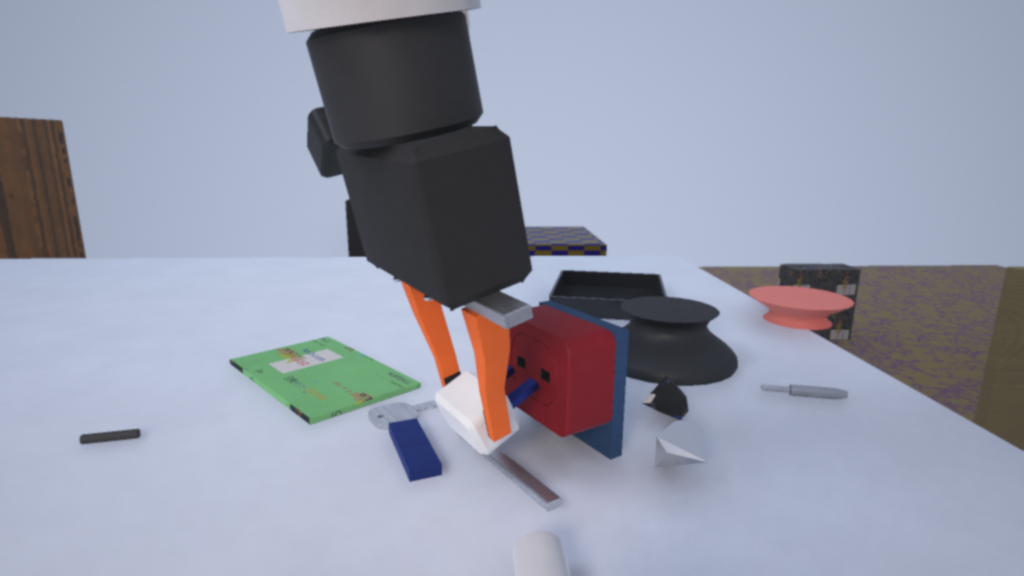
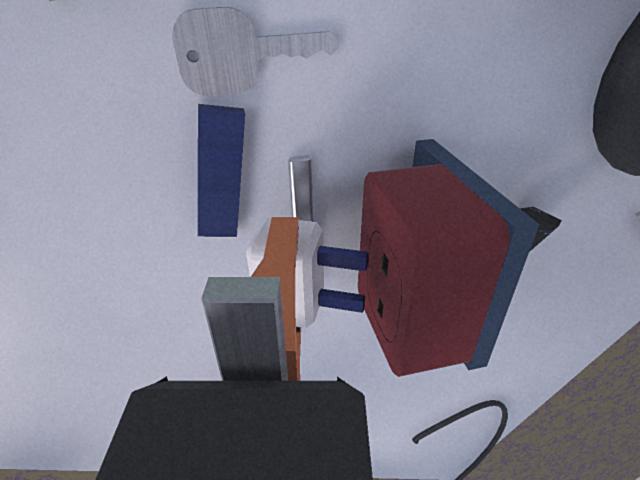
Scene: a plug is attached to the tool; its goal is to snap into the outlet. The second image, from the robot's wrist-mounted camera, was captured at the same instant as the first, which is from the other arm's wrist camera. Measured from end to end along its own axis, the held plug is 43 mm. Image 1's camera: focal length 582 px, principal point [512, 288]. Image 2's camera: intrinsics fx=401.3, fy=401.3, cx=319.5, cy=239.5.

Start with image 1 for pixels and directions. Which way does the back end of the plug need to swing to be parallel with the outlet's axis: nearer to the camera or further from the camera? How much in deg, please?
Nearer, 12 degrees
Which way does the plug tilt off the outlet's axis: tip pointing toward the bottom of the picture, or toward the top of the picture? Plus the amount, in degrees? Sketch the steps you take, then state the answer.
Tip at [522, 374]
30 mm back along its center line: [477, 410]
If it were straight, that would be at [472, 387]
The difference has a component of 24.0 px toward the bottom of the picture
At about 2.05 px/mm, that's 24.0 / 2.05 = 11.7 mm
Its back end leans asin(11.7 / 30) = 23° that way, so its tip points toward the top of the picture
Answer: Up, 23 degrees
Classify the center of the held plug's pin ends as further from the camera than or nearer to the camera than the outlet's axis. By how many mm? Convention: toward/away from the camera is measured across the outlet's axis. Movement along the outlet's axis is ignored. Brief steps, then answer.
Image 1: tip at [522, 374], outlet at [532, 368]
Image 2: tip at [366, 283], outlet at [382, 286]
Let g be the gap along the axis, d the offset away from image 1's camera, and s the offset downward in image 1
s ≈ 1.8 mm
In image 1 it looks 5.7 mm out along the axis: 0.85 g + 0.53 d = 5.7
In image 2 it looks -2.1 mm across the axis (down is positive): -0.95 d - 0.31 s = -2.1
Solving: g = 5.7 mm, d = 1.6 mm
Answer: Further, 1.6 mm
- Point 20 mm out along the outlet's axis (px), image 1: [500, 376]
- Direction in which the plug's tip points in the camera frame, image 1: [0.76, -0.53, 0.37]
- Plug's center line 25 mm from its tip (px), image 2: [302, 274]
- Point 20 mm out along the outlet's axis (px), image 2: [331, 295]
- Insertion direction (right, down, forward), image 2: [0.97, -0.14, 0.18]
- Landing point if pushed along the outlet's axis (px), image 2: [380, 281]
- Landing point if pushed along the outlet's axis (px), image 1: [532, 372]
